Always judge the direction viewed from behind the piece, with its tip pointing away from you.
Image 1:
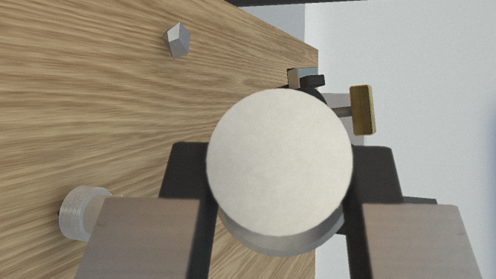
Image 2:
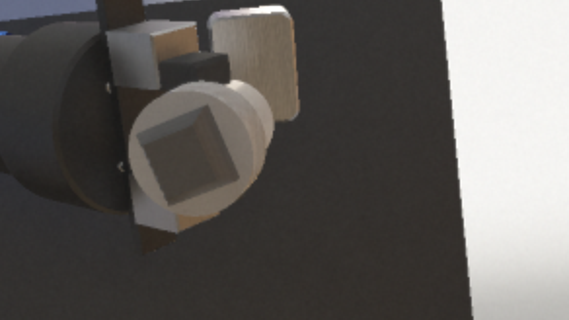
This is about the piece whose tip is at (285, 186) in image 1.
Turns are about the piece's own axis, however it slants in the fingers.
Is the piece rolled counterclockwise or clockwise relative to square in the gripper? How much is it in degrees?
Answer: 19 degrees clockwise
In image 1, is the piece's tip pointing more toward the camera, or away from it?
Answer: Away
